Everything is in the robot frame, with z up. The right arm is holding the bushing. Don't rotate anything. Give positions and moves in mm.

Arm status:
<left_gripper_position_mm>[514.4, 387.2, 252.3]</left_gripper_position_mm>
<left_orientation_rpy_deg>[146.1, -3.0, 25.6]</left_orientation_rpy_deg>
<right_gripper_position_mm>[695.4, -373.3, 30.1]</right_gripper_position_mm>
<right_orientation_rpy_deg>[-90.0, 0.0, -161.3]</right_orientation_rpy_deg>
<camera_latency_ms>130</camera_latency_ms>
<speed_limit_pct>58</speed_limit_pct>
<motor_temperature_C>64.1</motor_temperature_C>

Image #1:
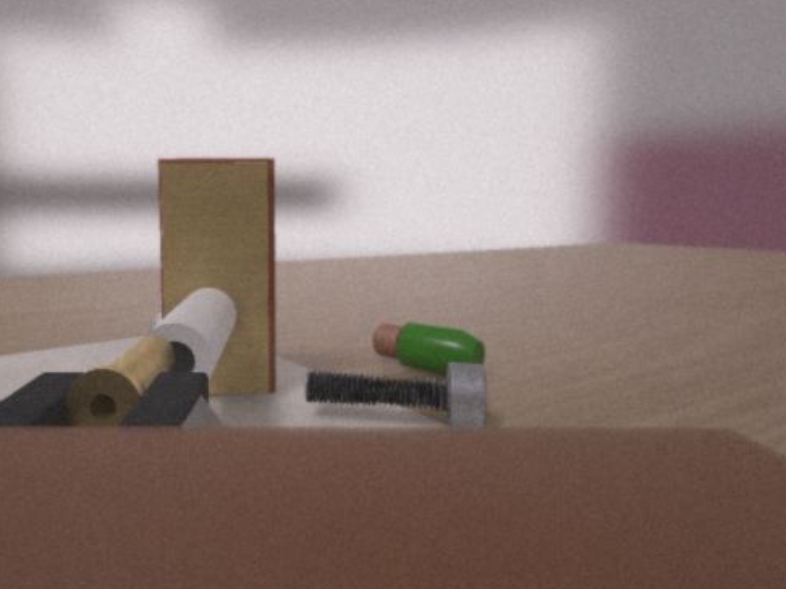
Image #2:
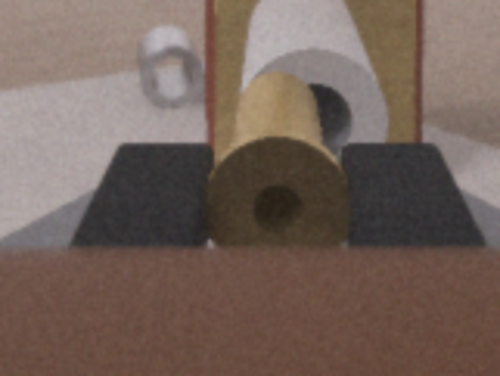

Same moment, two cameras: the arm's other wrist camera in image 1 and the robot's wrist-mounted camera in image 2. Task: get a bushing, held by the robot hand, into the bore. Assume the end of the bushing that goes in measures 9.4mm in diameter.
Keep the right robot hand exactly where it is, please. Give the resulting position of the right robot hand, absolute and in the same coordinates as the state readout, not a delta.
[695.4, -373.3, 30.1]
